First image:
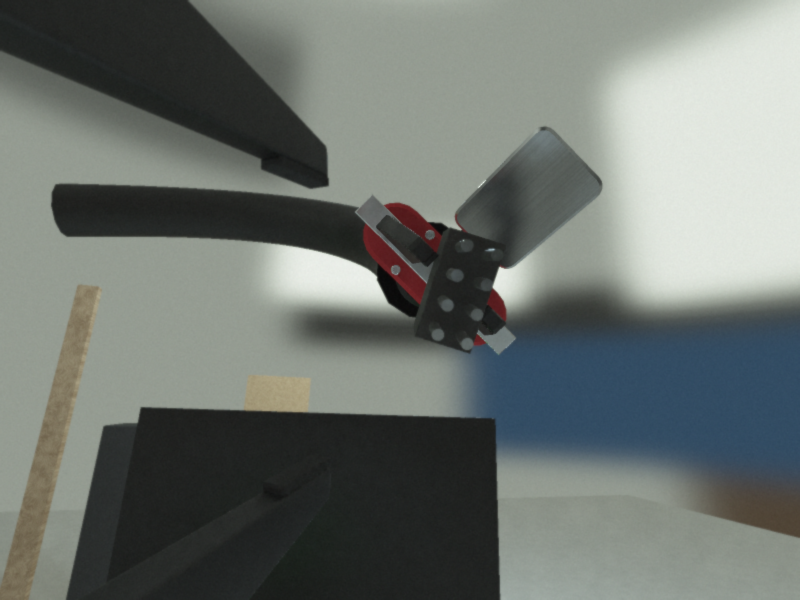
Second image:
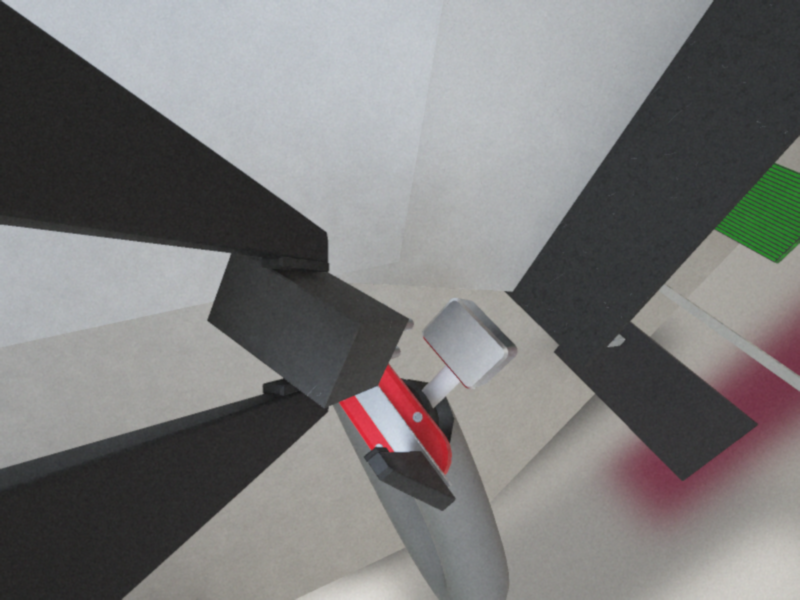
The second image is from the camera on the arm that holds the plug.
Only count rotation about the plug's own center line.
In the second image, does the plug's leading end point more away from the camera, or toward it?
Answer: away

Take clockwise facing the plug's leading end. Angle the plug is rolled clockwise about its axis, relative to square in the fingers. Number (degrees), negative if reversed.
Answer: -27
